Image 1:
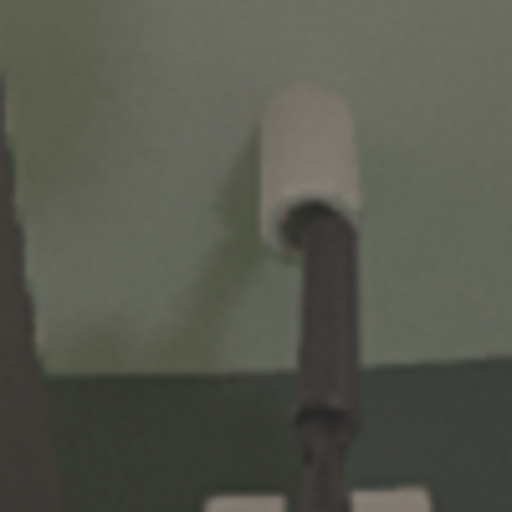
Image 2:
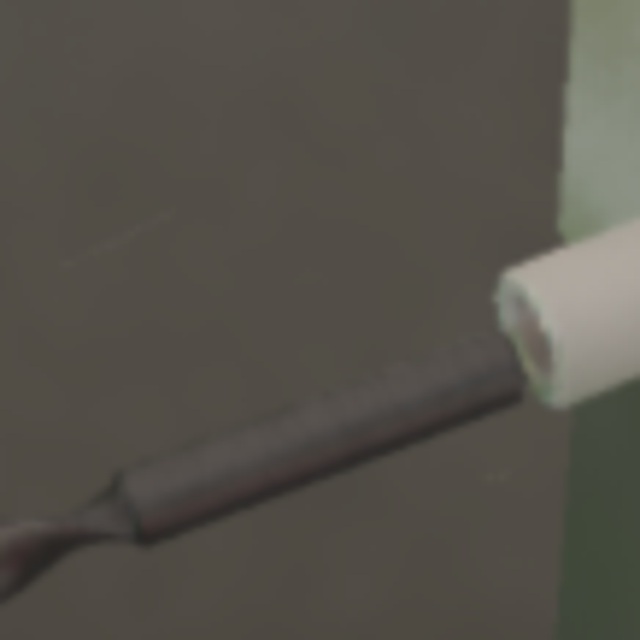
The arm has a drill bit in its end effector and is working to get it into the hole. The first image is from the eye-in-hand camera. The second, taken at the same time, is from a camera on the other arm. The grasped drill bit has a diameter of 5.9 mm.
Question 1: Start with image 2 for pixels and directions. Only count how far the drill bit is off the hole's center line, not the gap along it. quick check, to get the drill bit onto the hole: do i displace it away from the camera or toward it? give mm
away from the camera, 2 mm
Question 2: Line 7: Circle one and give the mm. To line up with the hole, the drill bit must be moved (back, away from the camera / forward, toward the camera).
Back, away from the camera, 2 mm
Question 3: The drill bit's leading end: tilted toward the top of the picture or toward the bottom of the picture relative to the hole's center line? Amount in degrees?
Down, 1°
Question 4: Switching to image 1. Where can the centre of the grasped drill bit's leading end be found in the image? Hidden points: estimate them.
[331, 234]
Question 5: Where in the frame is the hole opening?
[312, 230]
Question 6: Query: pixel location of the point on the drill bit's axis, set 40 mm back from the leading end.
[327, 495]
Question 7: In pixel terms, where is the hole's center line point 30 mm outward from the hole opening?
[322, 404]
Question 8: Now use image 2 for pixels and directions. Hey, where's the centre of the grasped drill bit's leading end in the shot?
[513, 363]
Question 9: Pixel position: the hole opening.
[529, 341]
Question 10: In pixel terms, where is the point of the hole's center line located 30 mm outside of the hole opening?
[161, 491]
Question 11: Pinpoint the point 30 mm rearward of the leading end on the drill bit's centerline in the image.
[134, 508]
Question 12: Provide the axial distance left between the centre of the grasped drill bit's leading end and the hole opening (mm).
2 mm
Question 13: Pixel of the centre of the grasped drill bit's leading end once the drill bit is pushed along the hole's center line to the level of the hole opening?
[541, 351]
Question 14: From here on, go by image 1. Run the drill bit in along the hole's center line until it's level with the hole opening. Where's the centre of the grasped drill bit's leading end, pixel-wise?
[330, 223]
